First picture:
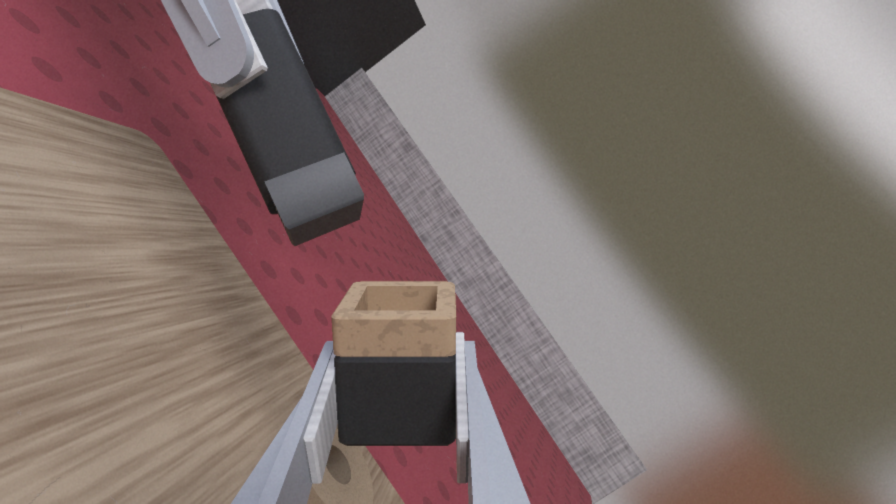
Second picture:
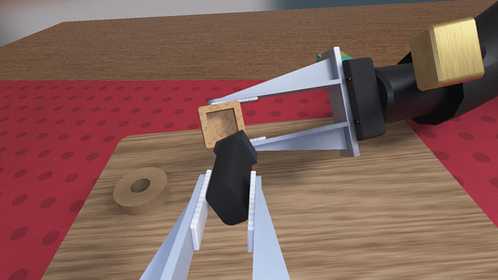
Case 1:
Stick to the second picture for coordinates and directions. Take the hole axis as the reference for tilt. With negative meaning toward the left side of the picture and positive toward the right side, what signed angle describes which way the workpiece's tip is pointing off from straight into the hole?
+11°
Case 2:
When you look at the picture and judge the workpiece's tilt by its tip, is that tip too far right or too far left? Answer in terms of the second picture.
The tip is too far right.
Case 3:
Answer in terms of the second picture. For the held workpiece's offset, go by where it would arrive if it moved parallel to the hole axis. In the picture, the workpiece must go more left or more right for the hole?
More left
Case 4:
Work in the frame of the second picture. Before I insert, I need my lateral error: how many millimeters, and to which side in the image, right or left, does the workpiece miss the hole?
6.4 mm, right
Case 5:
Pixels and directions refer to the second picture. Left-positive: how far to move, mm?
6.4 mm
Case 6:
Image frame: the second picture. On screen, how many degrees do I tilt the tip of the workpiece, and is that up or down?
29°, down
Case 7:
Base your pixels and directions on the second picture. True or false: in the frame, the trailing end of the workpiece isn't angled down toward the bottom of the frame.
False
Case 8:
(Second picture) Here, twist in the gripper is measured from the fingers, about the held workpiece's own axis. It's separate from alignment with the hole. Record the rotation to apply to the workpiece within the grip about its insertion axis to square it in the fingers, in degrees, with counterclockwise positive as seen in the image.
-29°
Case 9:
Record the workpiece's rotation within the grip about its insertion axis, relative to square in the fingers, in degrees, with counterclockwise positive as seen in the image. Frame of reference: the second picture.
+29°
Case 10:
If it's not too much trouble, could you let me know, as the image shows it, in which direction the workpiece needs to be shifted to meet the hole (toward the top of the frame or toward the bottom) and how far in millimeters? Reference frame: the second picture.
Toward the top of the frame, 13.6 mm
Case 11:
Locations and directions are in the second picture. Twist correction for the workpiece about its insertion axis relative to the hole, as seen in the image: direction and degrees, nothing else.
clockwise 19°
